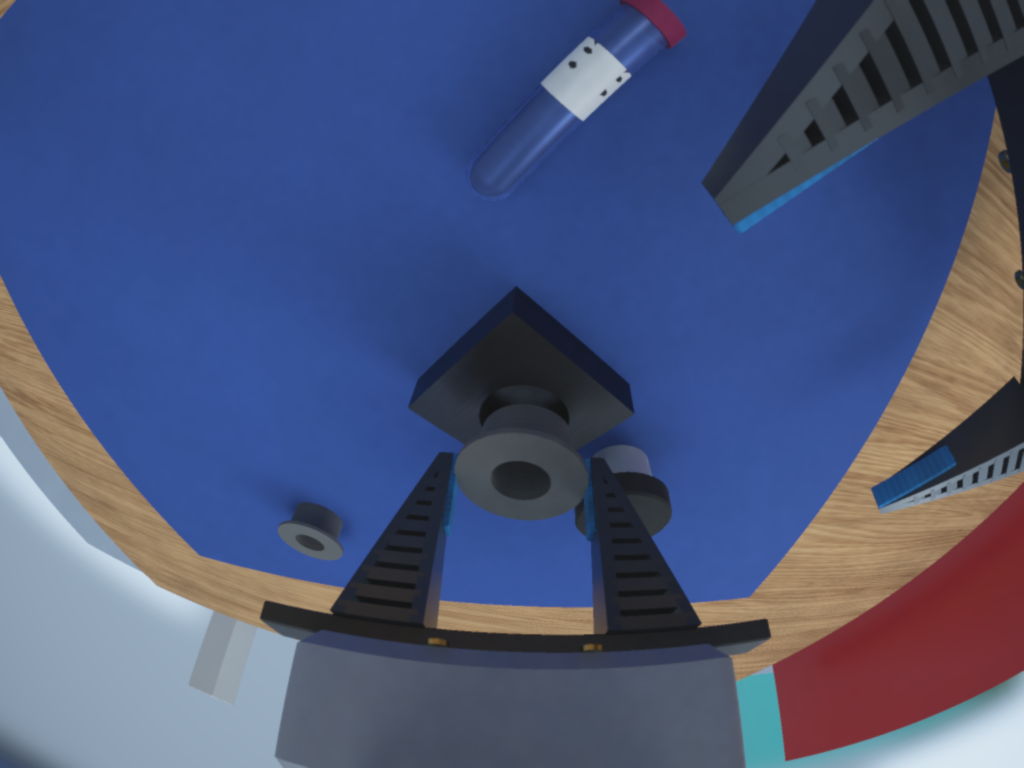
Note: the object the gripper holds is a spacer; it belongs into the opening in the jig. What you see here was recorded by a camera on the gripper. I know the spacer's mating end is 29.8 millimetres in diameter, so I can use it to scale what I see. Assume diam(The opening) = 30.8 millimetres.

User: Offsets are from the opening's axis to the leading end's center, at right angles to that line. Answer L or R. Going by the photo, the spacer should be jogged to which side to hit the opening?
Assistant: L

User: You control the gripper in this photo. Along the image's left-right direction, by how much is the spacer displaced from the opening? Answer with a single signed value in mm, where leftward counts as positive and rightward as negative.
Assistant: -1.4 mm

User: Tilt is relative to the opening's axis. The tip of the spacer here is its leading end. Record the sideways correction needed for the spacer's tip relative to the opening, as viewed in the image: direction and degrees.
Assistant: Left, 3°

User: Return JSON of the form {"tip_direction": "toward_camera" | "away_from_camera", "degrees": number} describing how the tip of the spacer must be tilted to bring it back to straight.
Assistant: {"tip_direction": "toward_camera", "degrees": 3}

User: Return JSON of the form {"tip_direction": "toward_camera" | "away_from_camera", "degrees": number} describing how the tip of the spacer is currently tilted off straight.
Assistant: {"tip_direction": "away_from_camera", "degrees": 3}
